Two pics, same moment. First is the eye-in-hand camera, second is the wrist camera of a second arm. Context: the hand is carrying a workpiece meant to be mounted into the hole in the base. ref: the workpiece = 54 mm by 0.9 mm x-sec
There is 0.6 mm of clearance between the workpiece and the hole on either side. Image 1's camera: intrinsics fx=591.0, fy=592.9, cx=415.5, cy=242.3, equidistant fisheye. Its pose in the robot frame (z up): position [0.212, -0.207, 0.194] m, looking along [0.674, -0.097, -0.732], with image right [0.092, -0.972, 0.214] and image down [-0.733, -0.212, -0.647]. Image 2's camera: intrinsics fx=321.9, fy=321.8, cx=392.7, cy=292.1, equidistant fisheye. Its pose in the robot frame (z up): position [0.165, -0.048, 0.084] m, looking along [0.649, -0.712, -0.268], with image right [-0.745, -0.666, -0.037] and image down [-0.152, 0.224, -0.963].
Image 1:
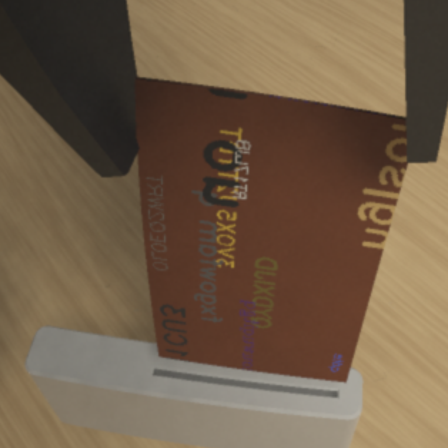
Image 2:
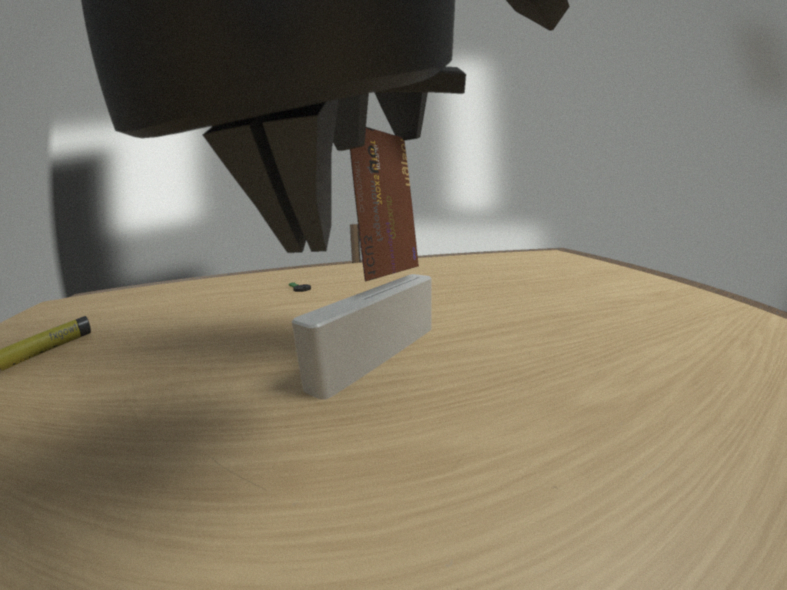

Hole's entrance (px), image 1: (243, 383)
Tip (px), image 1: (251, 370)
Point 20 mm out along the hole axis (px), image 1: (241, 348)
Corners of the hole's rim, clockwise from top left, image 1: (154, 367), (336, 390), (336, 396), (153, 373)
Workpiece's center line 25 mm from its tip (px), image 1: (255, 313)
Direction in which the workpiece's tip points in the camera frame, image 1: [-0.24, 0.72, 0.65]
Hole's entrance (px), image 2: (393, 286)
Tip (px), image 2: (394, 273)
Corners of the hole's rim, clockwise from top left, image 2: (362, 298), (416, 277), (418, 277), (365, 298)
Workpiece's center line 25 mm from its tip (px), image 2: (390, 230)
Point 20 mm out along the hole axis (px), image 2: (392, 252)
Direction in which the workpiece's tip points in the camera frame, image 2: [0.11, 0.98, 0.18]
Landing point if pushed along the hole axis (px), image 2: (395, 285)
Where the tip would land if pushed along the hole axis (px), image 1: (252, 382)
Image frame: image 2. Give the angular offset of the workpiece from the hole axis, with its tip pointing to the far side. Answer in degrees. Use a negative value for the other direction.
-5
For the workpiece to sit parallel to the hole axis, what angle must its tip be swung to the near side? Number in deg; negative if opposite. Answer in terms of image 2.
-5
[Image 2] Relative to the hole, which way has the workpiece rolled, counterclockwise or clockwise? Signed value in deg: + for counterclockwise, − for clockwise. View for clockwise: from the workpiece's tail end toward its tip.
0
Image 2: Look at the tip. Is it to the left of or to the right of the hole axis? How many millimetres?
0.9 mm right
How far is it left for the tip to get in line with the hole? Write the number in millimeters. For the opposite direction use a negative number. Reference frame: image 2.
0.9
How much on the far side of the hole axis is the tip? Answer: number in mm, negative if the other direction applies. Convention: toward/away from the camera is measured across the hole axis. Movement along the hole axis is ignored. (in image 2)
2.3
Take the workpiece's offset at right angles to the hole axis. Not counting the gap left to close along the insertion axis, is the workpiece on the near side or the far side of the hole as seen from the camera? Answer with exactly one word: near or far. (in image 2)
far
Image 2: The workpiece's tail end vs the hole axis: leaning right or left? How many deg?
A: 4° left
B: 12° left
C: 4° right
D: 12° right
A
